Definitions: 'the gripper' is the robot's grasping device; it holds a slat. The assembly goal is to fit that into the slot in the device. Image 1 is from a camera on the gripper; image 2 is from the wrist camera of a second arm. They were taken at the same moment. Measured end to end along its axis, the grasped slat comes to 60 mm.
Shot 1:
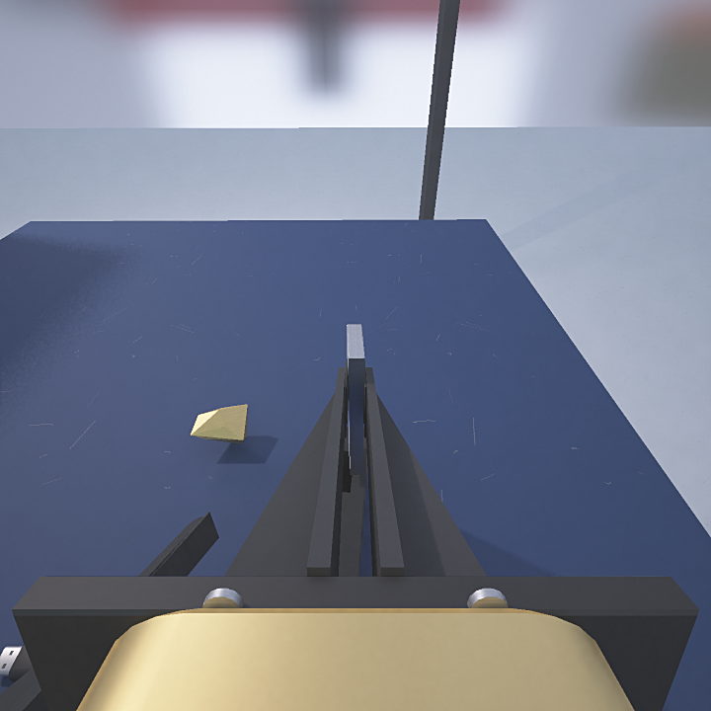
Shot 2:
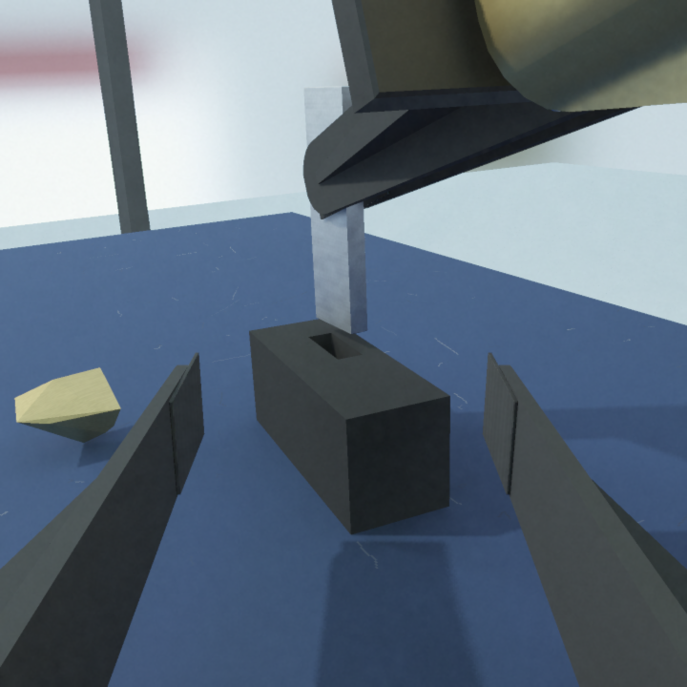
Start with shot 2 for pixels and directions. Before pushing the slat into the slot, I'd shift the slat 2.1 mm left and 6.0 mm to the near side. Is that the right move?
No. Twist the slat 7° clockwise, as seen from its back end. Then make that move, and guide it straight in.
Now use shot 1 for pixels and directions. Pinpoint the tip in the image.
(355, 456)
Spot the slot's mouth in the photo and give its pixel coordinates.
(344, 470)
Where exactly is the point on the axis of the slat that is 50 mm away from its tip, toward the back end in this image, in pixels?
(355, 364)
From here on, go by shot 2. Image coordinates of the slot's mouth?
(334, 345)
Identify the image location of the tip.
(341, 324)
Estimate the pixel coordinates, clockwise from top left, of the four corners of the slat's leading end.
(316, 318), (331, 314), (367, 331), (351, 334)
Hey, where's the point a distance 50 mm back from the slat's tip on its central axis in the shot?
(332, 130)
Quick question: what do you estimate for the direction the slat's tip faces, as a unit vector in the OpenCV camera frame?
[0.04, 0.94, 0.33]
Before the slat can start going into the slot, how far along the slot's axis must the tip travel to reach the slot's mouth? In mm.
3.8 mm
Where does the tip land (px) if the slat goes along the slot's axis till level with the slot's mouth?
(341, 337)
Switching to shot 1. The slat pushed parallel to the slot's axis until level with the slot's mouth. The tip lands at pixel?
(355, 461)
